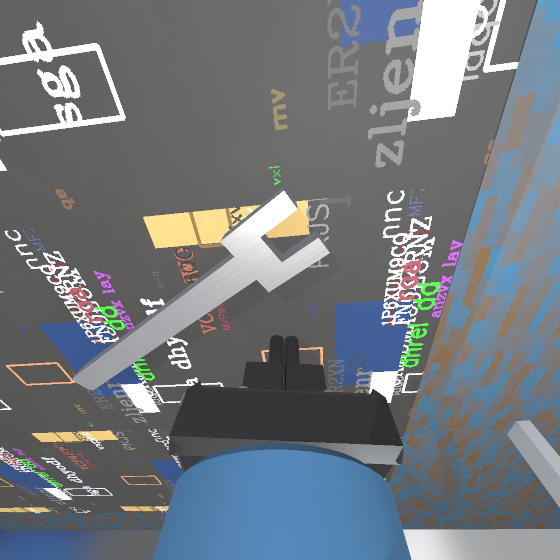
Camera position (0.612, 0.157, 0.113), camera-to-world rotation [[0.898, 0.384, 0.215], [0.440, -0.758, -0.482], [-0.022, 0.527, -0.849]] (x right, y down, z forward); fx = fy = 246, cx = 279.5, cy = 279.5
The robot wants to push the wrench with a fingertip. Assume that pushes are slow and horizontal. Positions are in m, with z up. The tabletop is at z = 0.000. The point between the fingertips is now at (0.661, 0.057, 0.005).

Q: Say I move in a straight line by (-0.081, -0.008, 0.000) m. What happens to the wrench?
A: It slides along with almost no turn.
